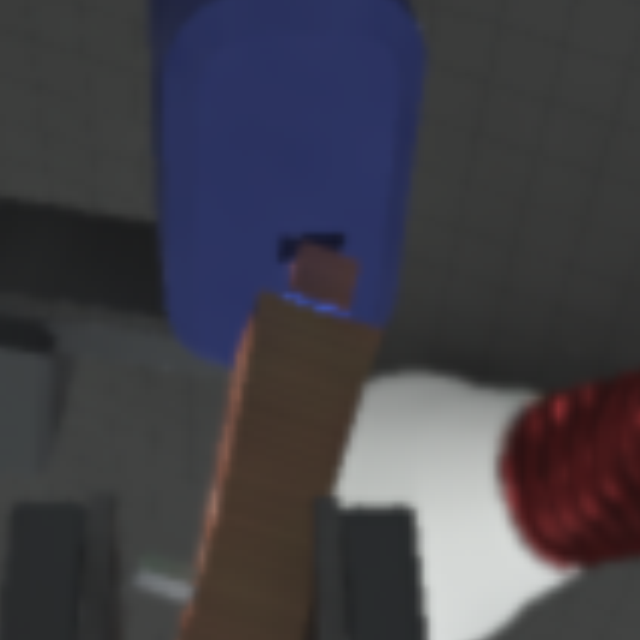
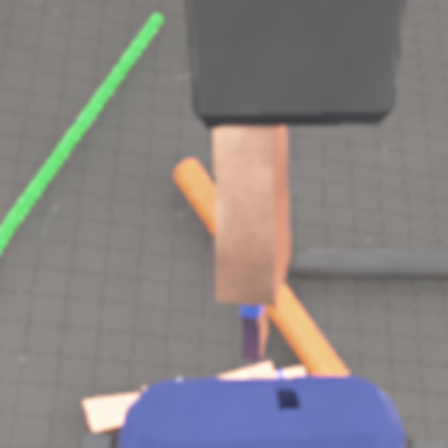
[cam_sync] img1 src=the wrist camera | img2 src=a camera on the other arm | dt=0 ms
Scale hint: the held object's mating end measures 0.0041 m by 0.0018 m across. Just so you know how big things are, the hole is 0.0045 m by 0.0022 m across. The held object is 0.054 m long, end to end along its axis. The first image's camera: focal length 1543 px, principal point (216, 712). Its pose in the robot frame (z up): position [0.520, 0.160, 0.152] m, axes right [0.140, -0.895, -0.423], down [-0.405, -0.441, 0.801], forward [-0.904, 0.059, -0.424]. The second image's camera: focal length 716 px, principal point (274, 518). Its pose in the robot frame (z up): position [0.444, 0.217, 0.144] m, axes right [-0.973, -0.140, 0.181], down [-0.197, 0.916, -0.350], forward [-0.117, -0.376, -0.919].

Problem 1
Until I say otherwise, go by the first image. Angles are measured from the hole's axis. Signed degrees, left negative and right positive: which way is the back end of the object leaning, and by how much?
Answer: -15°
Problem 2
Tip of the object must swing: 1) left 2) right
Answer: 1
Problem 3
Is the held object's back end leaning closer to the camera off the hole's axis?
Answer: yes
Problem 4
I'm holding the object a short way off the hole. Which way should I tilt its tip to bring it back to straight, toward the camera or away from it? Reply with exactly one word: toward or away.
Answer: toward
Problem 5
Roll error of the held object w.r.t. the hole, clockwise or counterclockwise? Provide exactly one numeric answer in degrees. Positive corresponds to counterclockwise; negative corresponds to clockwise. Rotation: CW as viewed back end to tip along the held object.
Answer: -14
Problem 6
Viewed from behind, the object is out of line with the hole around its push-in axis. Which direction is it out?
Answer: Clockwise
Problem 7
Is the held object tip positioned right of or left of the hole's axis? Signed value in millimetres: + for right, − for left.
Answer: 0.9
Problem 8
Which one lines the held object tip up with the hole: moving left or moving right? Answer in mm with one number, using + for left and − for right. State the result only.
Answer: 0.9
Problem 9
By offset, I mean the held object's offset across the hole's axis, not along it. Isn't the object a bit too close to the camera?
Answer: Yes
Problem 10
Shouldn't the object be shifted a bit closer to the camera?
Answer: No
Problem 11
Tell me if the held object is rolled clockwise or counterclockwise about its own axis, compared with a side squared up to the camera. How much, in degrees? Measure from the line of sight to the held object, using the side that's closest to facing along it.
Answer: Can't tell exactly from this view: somewhere between 20° clockwise and 11° counterclockwise. I'd look again from closer, or from another side.
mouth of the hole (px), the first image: (311, 249)
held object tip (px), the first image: (327, 261)
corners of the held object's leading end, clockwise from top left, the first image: (302, 240), (360, 260), (352, 281), (294, 261)
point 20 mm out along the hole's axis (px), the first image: (353, 444)
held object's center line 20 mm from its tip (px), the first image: (280, 464)
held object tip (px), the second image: (255, 347)
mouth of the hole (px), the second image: (287, 398)
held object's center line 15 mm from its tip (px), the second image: (252, 216)
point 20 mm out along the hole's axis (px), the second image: (291, 207)
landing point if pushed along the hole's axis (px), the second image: (255, 398)
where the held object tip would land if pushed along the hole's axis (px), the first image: (315, 206)
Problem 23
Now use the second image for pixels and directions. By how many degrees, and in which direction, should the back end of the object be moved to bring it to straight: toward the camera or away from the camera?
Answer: 16°, away from the camera
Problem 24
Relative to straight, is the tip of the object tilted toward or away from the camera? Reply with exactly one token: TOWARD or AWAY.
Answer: AWAY
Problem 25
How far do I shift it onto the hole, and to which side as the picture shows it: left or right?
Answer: 3.6 mm to the right
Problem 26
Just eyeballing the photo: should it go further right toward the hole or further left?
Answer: It should go further right.
